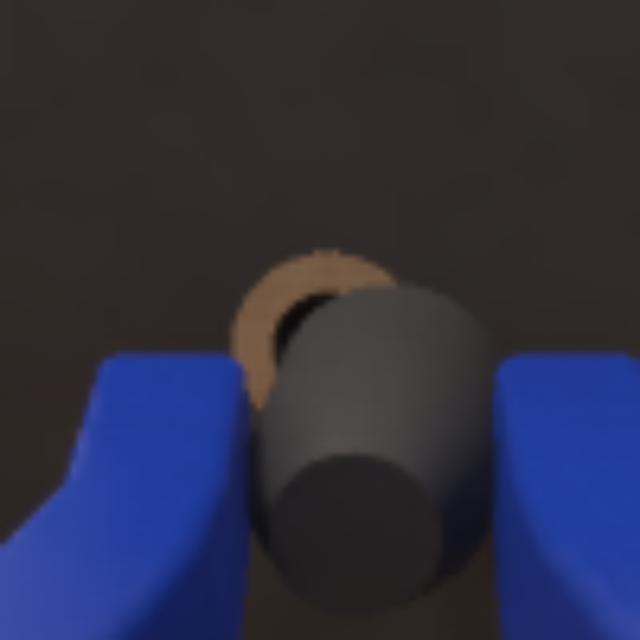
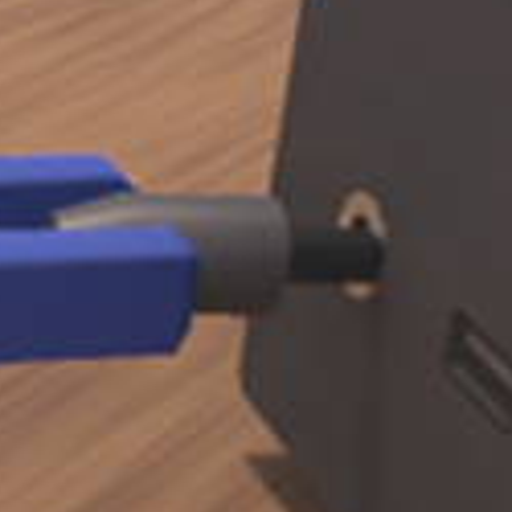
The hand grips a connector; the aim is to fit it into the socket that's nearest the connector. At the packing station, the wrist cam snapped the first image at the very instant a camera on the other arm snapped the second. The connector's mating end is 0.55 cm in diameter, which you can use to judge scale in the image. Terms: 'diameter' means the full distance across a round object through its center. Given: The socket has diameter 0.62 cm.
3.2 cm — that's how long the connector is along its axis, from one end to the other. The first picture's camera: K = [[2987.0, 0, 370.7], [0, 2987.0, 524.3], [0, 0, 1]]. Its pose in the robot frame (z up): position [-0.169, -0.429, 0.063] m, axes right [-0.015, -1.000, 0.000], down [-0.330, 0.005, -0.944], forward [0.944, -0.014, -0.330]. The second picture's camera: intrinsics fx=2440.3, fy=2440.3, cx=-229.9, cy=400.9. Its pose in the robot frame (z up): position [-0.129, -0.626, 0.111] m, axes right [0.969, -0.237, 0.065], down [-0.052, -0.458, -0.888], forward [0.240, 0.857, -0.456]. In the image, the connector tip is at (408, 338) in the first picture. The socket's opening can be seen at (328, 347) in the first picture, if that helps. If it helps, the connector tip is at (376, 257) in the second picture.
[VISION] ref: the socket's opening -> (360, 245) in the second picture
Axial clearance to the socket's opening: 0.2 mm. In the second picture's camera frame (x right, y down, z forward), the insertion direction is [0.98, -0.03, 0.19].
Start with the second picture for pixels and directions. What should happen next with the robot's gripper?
Swing the connector's rear end 2 degrees closer to the camera, pivoting on its tip. Shift the connector 1.2 mm up in the image and 4.1 mm farther from the camera. Then push it straight in.
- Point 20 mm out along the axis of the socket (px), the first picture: (306, 464)
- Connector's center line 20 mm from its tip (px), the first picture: (377, 450)
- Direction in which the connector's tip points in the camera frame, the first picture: [0.08, -0.32, 0.94]
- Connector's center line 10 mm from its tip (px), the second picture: (277, 256)
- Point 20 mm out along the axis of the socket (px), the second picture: (165, 248)
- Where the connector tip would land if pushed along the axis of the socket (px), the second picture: (379, 257)
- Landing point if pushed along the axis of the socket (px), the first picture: (408, 337)
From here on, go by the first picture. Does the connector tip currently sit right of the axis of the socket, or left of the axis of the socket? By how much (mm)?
4.1 mm right
